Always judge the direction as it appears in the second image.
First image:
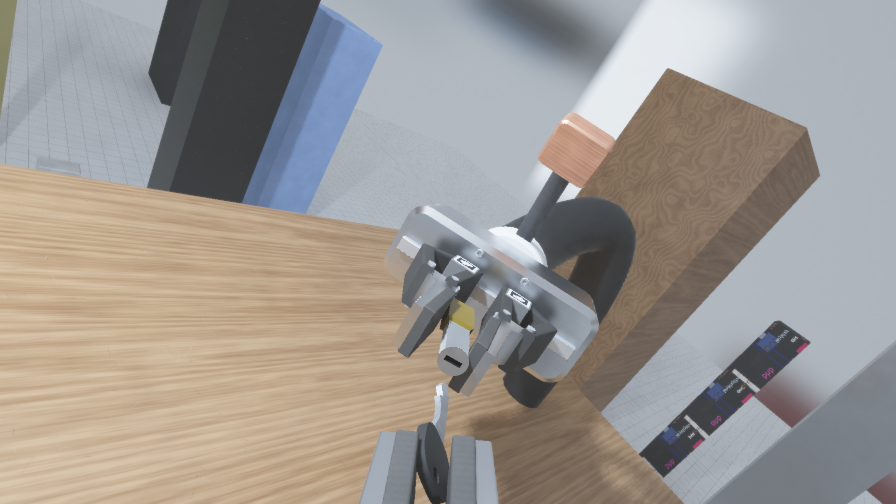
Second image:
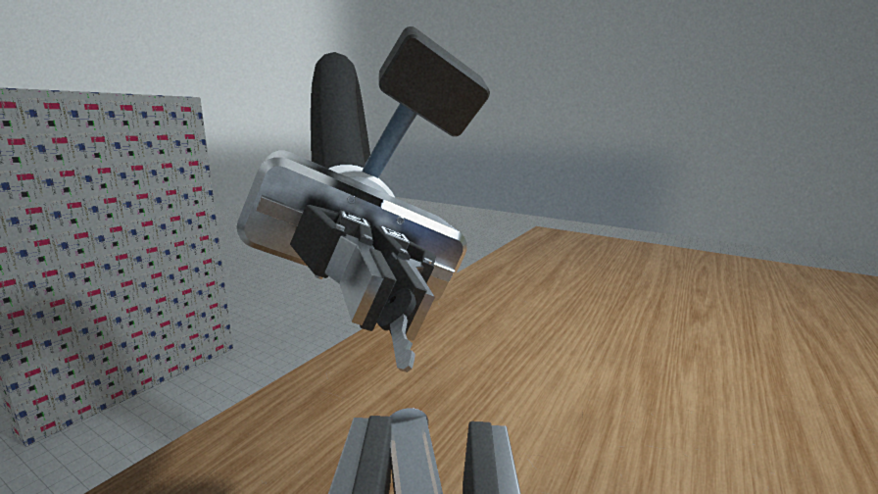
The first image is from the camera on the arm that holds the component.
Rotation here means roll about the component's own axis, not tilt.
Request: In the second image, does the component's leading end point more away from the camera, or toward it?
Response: Toward

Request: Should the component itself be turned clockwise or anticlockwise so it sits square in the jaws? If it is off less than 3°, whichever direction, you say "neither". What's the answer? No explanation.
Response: Anticlockwise
